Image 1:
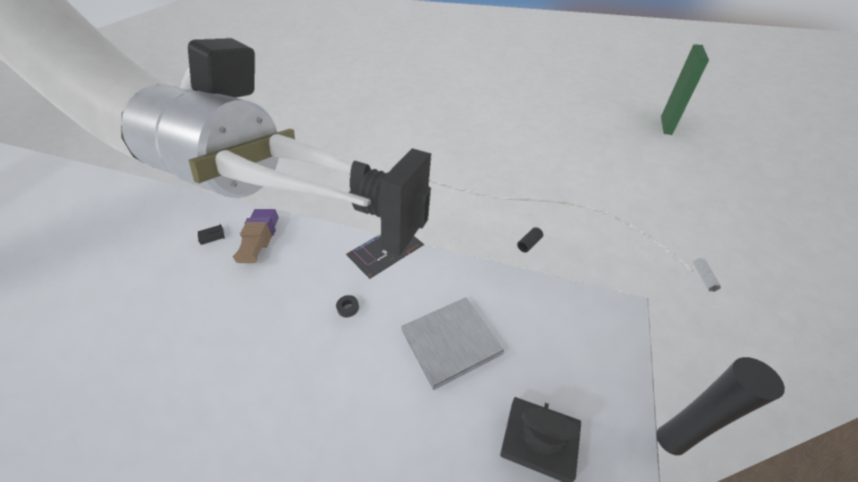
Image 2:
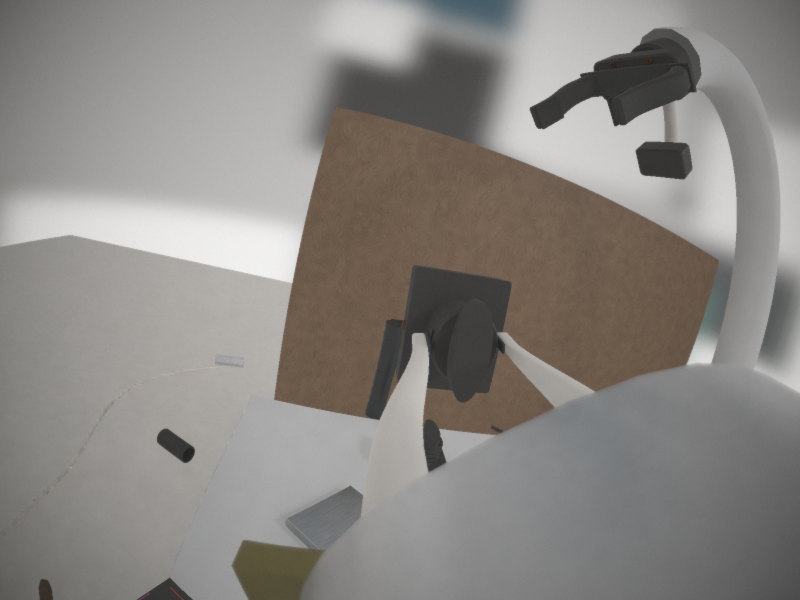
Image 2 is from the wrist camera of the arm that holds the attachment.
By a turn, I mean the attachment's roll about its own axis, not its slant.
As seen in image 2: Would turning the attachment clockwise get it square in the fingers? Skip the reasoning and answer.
no

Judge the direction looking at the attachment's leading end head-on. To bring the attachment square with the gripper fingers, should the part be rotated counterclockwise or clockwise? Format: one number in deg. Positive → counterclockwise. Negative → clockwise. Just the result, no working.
-9

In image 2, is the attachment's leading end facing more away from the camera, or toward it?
away
